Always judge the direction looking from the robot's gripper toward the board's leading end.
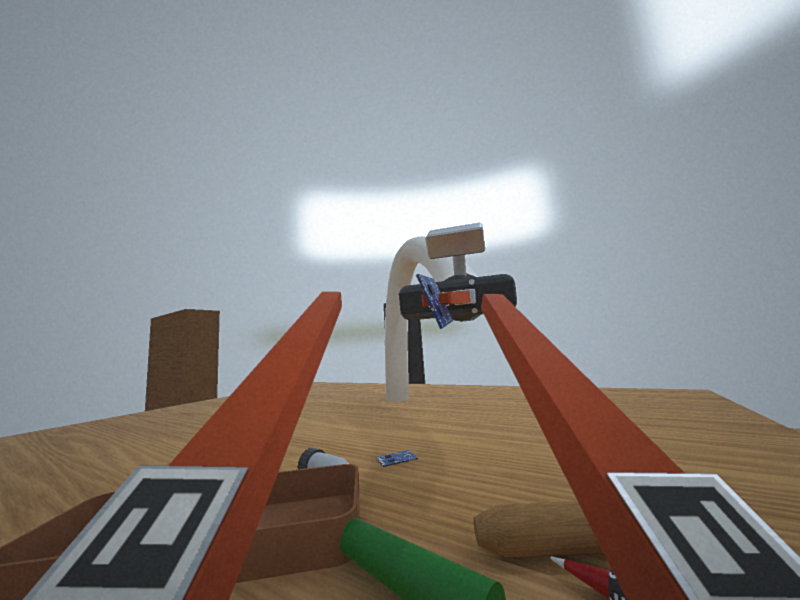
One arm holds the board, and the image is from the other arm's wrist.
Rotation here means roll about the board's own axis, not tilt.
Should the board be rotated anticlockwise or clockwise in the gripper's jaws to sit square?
anticlockwise
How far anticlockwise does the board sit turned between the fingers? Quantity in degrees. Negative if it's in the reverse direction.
-19
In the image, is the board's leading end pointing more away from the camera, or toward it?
toward
